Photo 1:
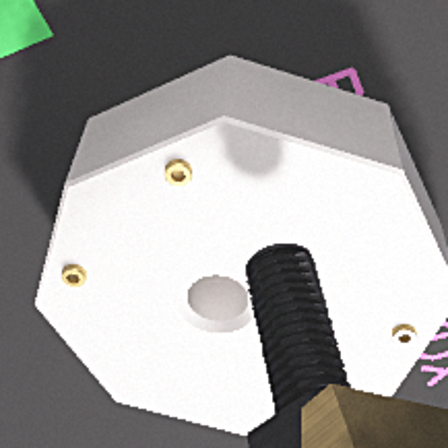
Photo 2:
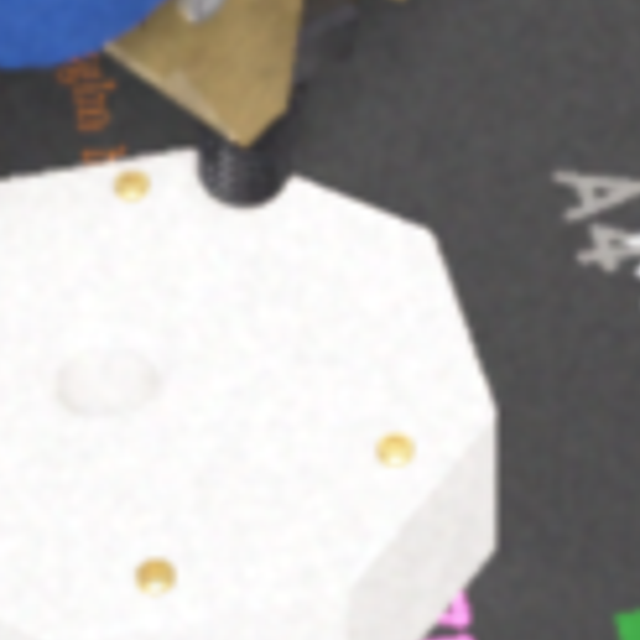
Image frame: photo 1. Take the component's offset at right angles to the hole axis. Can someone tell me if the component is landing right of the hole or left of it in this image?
It's landing right of it.

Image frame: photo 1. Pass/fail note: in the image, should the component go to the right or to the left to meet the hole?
To the left

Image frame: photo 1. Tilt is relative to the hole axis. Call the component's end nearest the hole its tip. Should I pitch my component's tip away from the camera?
Yes.

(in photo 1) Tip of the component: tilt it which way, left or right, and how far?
11° to the right

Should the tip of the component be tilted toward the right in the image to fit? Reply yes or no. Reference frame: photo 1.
yes

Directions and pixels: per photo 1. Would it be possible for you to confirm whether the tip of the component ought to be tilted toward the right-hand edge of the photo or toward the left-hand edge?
It ought to be tilted toward the right-hand edge.

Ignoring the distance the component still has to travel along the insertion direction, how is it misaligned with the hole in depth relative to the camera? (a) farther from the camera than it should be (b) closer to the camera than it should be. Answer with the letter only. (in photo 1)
b

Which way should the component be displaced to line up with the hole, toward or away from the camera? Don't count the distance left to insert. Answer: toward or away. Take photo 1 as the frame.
away
